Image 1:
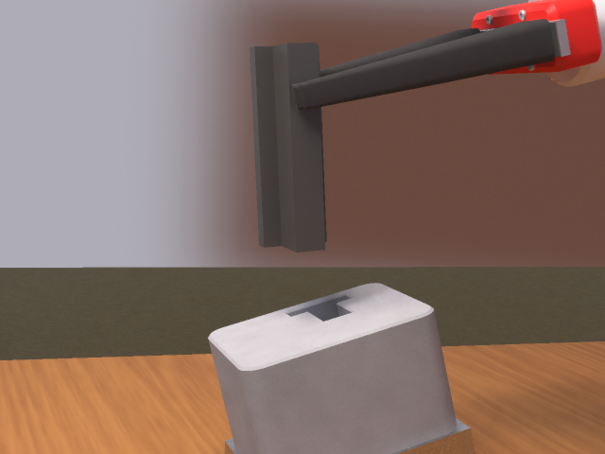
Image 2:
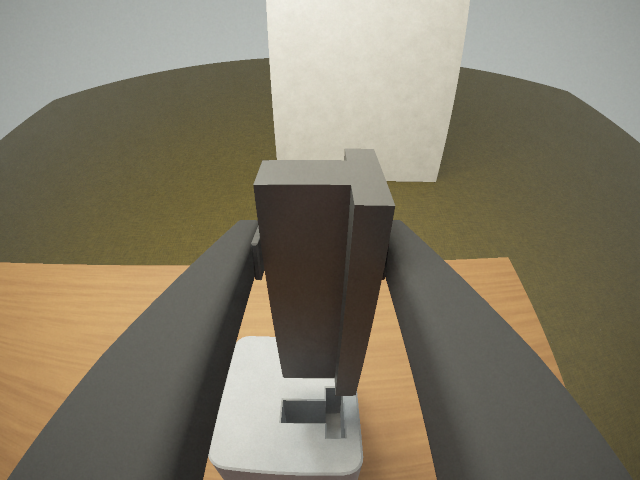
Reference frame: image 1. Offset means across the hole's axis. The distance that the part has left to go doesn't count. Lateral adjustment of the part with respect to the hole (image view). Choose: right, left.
Right
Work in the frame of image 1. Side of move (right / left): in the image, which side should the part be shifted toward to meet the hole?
Right
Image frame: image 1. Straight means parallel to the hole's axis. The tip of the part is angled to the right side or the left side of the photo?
It is angled to the left side.
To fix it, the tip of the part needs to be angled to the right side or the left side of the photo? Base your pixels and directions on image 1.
It needs to be angled to the right side.
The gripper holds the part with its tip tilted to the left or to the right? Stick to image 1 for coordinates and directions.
The tip is tilted to the left.
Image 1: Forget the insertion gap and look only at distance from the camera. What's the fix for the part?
Move it toward the camera.
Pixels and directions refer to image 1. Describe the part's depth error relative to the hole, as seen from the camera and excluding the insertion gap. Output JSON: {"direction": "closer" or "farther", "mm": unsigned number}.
{"direction": "farther", "mm": 2}
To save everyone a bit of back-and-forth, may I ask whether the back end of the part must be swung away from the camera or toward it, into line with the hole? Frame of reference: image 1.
Toward
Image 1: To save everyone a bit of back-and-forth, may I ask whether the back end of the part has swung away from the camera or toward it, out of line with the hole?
Away
